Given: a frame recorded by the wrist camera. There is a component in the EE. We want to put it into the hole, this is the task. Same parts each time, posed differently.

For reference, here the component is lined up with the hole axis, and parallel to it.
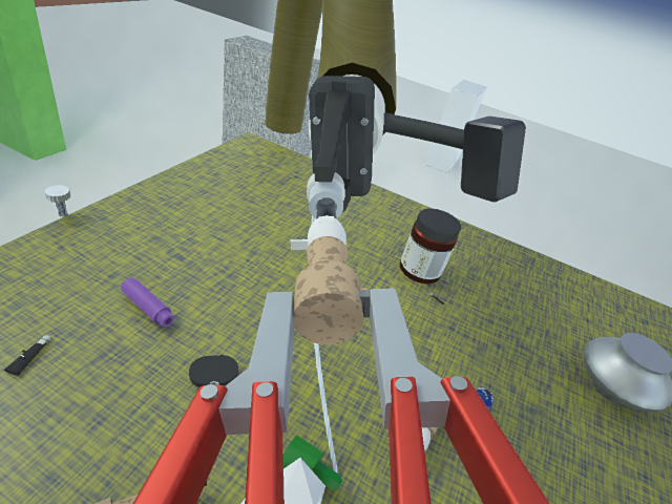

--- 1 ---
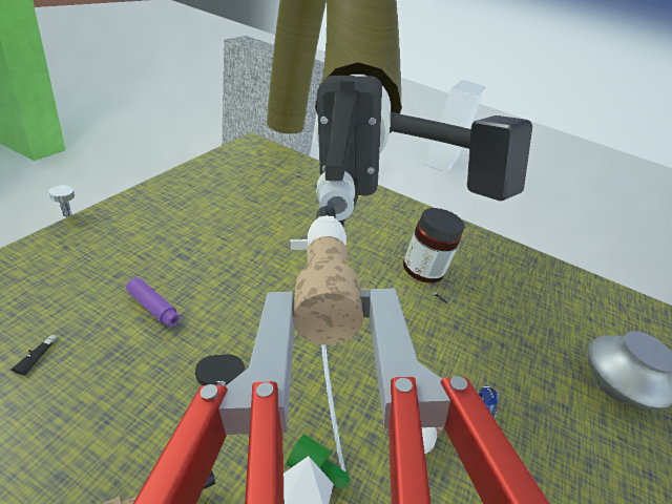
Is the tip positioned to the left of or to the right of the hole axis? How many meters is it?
left, 0.005 m
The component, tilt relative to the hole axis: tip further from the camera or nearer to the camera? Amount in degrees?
0 deg
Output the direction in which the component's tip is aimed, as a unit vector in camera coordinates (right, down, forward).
[-0.03, -0.57, 0.82]

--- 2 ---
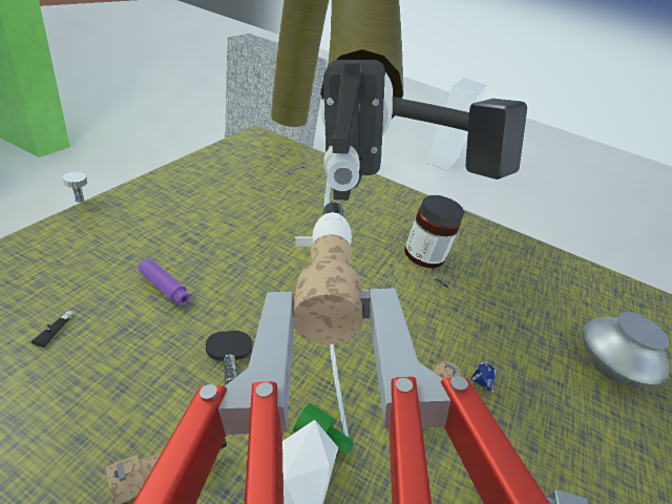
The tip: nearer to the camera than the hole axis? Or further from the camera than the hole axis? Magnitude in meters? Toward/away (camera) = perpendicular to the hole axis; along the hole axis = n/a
further, 0.003 m
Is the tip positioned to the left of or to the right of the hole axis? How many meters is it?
left, 0.006 m
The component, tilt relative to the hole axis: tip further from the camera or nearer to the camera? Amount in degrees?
nearer, 2 deg
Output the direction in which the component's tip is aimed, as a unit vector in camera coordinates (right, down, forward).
[0.02, -0.60, 0.80]

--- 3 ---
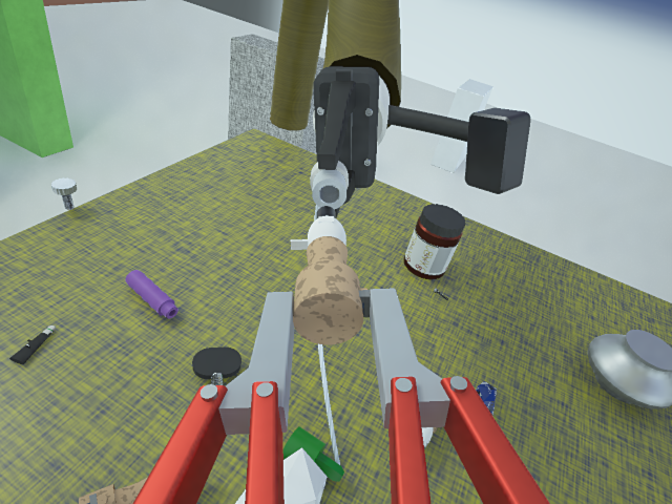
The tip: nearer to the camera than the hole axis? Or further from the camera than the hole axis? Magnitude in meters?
further, 0.005 m
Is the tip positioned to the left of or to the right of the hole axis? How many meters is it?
left, 0.002 m
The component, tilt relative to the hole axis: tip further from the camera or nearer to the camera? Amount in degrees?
0 deg
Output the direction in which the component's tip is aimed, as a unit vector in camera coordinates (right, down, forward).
[-0.03, -0.57, 0.82]
